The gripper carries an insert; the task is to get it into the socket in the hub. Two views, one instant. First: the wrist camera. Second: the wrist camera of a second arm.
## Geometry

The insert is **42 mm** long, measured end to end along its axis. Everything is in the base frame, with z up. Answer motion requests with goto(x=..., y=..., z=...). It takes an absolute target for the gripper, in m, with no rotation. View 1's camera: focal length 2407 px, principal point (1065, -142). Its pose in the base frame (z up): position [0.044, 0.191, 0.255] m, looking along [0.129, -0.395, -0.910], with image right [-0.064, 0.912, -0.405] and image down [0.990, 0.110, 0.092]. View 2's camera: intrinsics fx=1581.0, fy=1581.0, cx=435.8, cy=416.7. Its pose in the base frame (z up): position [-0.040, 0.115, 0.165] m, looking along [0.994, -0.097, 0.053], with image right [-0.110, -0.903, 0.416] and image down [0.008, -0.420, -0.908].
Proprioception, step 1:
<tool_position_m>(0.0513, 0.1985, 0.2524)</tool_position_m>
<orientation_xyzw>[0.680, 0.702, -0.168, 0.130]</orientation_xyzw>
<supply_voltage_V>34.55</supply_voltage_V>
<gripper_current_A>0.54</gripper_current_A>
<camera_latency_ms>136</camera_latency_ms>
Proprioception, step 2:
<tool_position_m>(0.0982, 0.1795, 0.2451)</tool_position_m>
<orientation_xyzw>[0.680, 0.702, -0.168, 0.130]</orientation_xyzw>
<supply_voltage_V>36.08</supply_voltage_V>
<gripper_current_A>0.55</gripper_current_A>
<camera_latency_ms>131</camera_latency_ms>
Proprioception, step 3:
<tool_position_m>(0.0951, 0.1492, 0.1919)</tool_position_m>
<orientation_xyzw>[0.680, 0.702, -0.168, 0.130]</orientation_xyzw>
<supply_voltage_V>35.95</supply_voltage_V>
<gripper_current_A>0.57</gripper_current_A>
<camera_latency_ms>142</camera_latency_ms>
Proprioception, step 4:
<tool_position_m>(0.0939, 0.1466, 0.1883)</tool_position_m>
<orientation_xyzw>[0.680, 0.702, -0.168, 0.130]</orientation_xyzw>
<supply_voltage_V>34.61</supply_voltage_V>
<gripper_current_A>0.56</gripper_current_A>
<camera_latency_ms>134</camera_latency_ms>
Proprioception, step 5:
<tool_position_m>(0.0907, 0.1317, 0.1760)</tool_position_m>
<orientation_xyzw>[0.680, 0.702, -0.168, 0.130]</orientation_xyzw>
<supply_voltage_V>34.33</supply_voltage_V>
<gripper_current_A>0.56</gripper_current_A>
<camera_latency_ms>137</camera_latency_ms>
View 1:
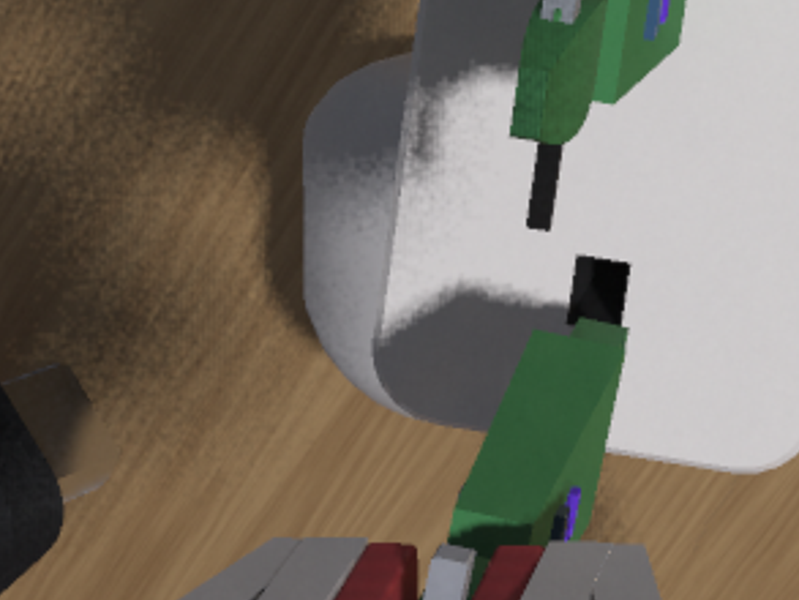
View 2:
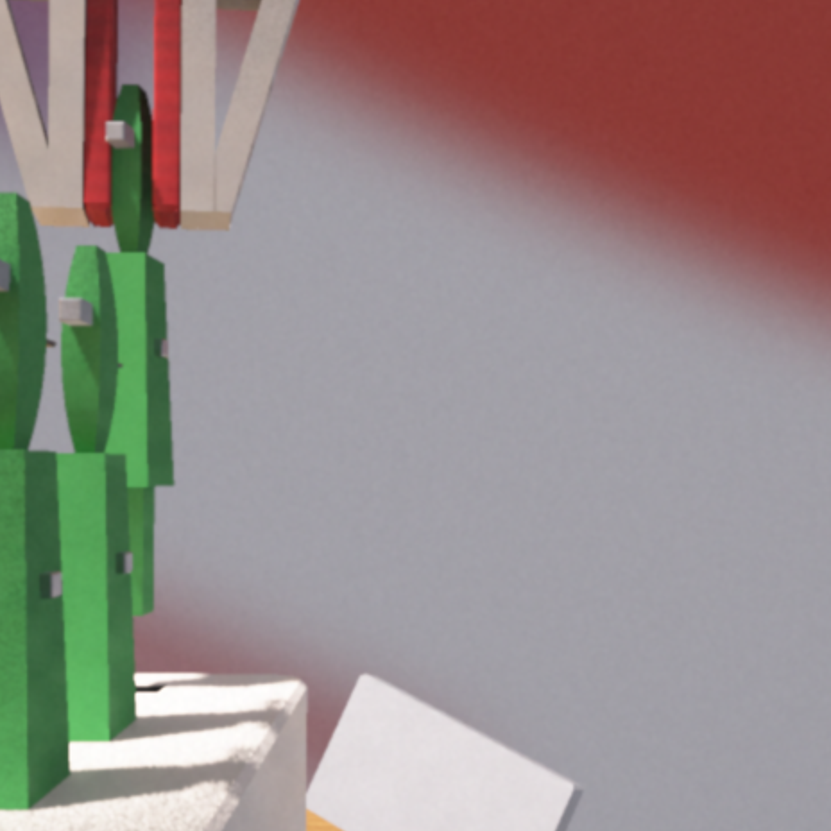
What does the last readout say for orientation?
[0.680, 0.702, -0.168, 0.130]
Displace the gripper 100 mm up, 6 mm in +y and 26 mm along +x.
goto(x=0.1167, y=0.1377, z=0.2760)
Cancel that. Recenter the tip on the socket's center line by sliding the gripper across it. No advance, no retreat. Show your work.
Now at (0.0907, 0.1317, 0.1760)
Move by (-0.0014, -0.0010, 0.0005)
x: 0.0907 - 0.0014 = 0.0893
y: 0.1317 - 0.0010 = 0.1307
z: 0.1760 + 0.0005 = 0.1765
=> goto(x=0.0893, y=0.1307, z=0.1765)
